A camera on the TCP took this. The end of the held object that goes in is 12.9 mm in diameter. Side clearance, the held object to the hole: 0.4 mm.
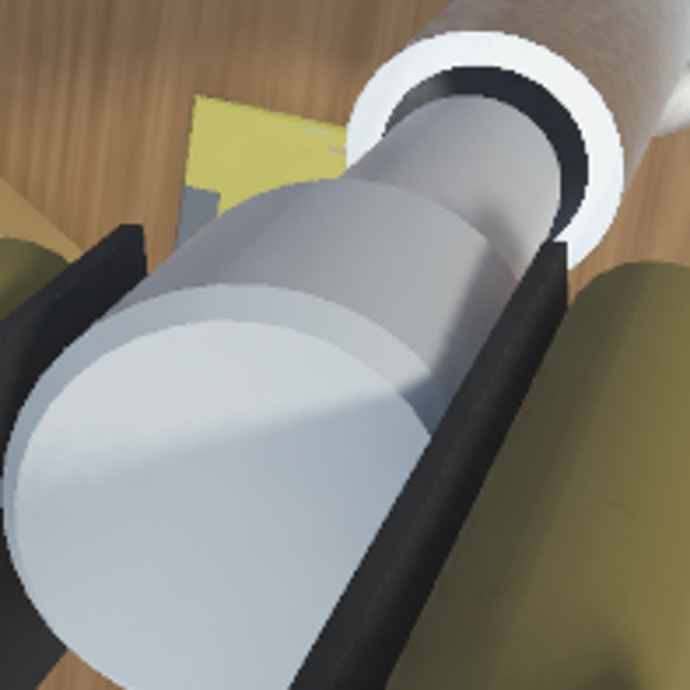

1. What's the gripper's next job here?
Tilt the held object's tail end 4° left and 4° down in the image, pivoting on its tip. Then push it straight in.

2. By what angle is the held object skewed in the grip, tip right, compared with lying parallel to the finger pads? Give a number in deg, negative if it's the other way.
-4

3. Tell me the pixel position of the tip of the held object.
(468, 184)

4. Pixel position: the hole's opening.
(484, 163)

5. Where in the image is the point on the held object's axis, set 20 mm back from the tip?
(375, 319)

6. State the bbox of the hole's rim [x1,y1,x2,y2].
[380, 64, 589, 259]

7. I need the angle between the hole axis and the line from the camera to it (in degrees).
28

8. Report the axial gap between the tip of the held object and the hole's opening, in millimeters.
3.2

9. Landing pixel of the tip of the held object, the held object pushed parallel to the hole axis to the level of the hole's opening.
(483, 164)
